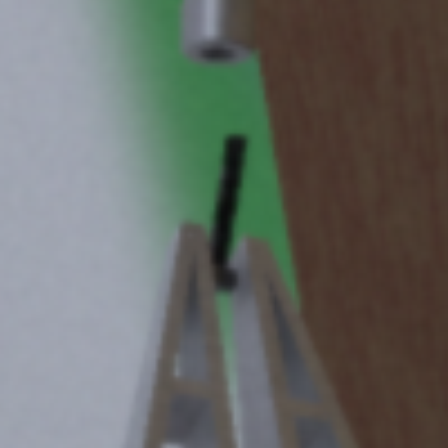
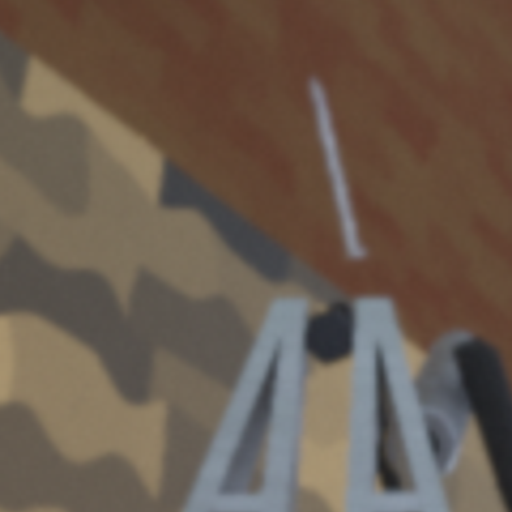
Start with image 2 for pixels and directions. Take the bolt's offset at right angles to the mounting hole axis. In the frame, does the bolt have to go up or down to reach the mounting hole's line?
It has to go down in the frame.
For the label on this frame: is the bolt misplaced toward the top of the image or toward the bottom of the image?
Top
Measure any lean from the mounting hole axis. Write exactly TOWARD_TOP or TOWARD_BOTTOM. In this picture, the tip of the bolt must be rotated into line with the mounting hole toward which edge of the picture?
TOWARD_TOP
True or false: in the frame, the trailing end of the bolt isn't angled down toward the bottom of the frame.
True
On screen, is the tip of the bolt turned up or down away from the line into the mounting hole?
down
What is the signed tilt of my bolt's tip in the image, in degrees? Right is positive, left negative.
-7°
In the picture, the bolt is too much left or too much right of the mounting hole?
Too much left
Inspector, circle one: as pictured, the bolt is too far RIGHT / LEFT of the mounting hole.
Left
